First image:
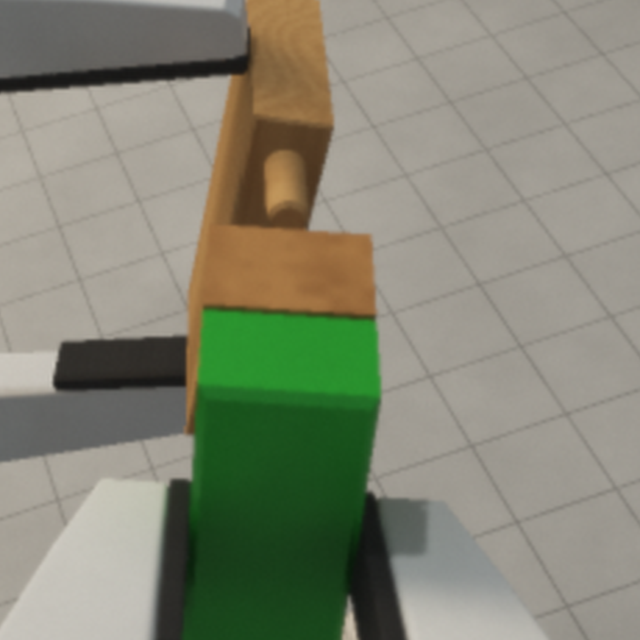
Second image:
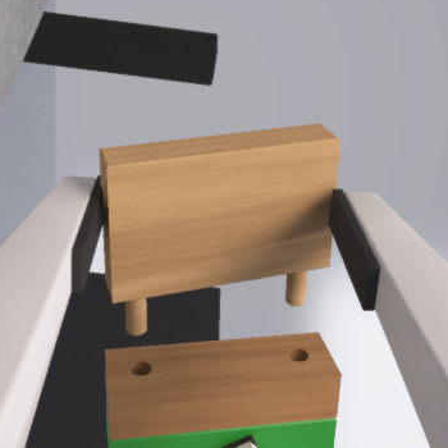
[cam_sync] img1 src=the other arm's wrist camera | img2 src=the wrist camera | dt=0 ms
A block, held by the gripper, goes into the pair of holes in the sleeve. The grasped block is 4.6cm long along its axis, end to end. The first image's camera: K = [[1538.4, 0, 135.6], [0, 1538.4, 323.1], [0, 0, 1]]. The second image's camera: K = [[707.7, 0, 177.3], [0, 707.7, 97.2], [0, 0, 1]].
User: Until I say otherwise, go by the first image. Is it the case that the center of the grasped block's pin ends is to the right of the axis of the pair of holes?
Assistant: No

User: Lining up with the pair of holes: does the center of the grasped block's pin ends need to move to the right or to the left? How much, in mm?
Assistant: Right, 1.8 mm

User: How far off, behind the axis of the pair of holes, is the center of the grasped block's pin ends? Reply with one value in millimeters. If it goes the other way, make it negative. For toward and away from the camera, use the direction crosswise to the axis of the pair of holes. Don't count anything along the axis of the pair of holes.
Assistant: +1.5

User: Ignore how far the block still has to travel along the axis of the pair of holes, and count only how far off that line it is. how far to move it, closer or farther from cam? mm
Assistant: closer, 1.5 mm

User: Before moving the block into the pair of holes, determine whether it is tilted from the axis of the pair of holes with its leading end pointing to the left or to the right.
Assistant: Right

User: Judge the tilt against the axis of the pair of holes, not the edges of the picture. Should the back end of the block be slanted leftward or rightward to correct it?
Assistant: It should be slanted rightward.

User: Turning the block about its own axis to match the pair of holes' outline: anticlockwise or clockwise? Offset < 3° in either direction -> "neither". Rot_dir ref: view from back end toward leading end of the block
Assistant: Clockwise

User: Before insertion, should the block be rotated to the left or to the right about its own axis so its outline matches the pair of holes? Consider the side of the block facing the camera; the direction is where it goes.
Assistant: Left

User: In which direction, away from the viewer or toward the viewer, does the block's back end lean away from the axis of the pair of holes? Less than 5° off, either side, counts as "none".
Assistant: none

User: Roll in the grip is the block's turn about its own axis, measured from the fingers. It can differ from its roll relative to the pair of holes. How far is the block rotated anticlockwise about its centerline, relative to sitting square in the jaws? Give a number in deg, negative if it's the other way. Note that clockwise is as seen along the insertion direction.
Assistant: +17
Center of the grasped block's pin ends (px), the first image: (256, 353)
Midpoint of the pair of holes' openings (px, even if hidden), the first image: (269, 428)
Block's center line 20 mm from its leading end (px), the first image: (252, 259)
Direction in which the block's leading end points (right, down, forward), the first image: [-0.04, 0.62, -0.78]
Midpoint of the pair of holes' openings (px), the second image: (220, 361)
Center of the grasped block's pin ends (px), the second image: (218, 316)
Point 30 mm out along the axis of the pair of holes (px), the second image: (225, 257)
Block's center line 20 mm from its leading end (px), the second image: (219, 245)
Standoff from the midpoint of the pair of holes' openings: 14.9 mm
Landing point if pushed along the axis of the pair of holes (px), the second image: (216, 366)
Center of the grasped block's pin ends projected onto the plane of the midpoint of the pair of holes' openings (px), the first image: (253, 437)
